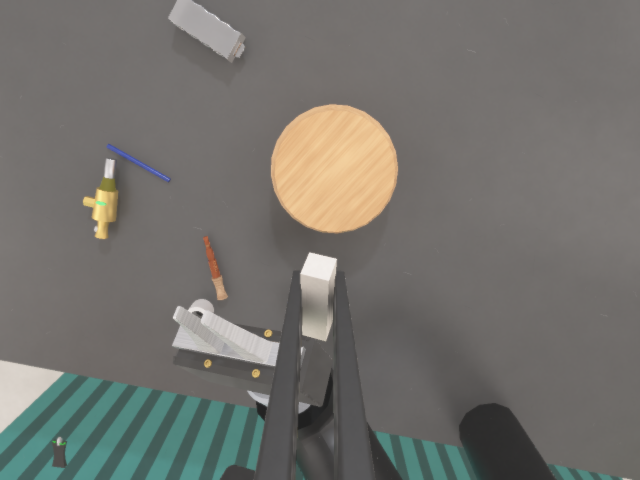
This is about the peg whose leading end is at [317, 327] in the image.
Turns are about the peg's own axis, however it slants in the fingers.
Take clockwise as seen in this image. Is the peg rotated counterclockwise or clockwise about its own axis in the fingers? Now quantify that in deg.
16.0° clockwise
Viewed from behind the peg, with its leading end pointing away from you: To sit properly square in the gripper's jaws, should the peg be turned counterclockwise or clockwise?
Counterclockwise
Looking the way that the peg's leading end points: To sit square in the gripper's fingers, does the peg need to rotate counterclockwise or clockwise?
Counterclockwise
